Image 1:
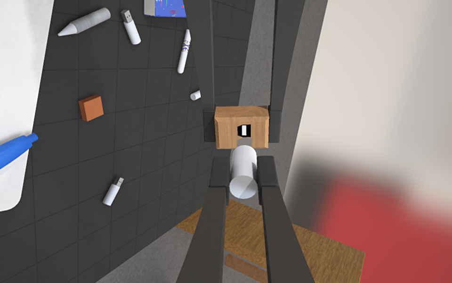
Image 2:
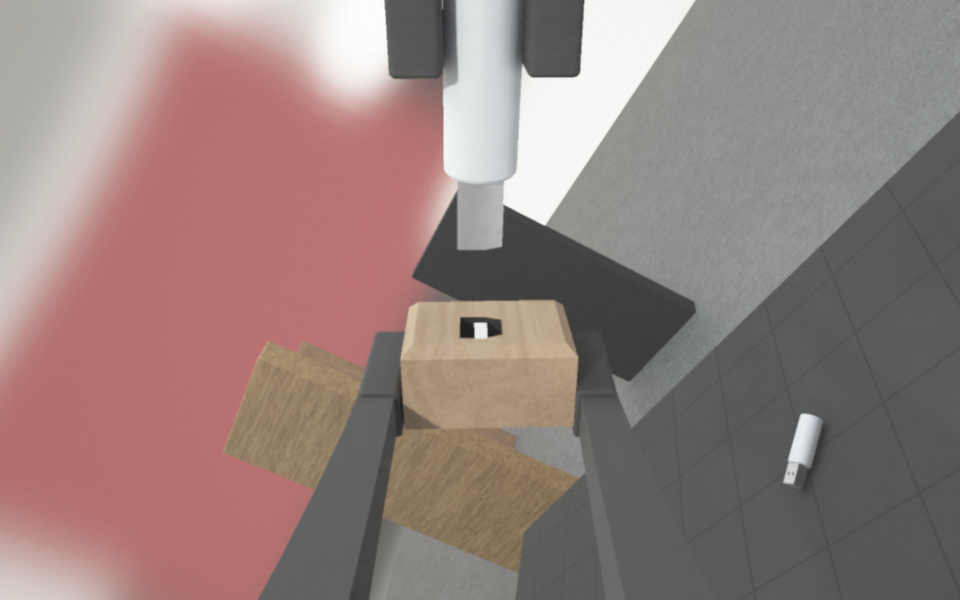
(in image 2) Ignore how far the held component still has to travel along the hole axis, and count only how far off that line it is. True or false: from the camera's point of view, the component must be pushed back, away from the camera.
True
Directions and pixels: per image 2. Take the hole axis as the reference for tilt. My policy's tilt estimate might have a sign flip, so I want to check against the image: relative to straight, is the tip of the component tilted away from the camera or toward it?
The tip is tilted away from the camera.
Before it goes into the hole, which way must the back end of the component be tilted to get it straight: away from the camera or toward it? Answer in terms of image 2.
The back end must be tilted 5° away from the camera.
